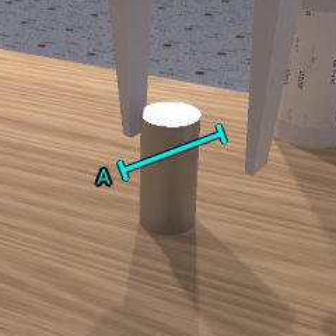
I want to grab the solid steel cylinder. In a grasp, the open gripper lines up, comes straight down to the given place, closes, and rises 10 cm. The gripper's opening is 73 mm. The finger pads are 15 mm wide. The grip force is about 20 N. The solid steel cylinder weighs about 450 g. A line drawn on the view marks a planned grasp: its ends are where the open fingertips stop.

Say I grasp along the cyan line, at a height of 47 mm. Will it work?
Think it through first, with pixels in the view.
Open fingertips: [123, 170] and [221, 133]
Way in: clear.
The fingers overlap it by 21 mm from their tips.
Width at the pads: 32 mm
Once gripped, the pads press on it head-on.
Weight: about 450 g
Center of mass: [168, 168], 5 mm horizontally from the middle of where it's gripped
The pads can hold that.
Answer: Yes
